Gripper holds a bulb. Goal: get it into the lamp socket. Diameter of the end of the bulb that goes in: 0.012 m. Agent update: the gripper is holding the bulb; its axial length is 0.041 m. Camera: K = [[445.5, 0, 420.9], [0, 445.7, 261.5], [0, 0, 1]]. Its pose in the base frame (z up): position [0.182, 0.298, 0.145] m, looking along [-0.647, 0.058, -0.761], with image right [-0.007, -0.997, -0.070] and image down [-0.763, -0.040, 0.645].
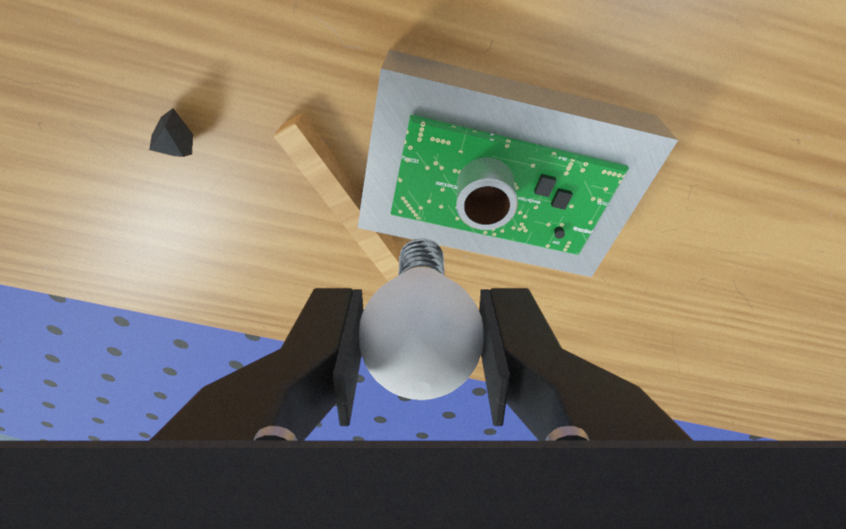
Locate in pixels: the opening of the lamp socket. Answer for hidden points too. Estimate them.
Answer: (486, 206)
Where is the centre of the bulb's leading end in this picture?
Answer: (421, 254)
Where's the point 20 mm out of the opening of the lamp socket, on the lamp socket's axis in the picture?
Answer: (490, 249)
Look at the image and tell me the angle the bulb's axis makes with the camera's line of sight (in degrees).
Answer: 39°
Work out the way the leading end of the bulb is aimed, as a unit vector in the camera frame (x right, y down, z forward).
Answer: [0.00, -0.65, 0.76]
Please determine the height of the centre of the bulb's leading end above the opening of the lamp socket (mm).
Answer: 17.6 mm
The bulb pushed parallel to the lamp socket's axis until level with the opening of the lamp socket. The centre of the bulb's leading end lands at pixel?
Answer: (425, 217)
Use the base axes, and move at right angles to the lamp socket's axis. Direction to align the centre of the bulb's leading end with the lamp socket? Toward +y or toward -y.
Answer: -y
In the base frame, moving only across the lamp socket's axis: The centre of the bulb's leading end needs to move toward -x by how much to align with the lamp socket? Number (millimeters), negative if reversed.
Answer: -4.7
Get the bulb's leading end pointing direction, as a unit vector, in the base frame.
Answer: [0.00, 0.07, -1.00]
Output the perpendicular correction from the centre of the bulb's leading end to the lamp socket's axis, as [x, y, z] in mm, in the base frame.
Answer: [4.7, -17.8, 0.0]
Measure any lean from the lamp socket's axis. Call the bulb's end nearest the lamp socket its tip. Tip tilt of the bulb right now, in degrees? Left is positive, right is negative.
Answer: +4°
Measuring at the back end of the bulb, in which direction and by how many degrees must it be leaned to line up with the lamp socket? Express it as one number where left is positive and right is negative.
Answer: +4°
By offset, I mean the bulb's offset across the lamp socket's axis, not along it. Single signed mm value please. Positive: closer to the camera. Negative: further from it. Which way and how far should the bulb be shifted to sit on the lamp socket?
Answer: 4.2
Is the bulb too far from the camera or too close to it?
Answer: Too far from the camera, by 4.2 mm.
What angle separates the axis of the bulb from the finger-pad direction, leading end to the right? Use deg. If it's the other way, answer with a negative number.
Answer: 0
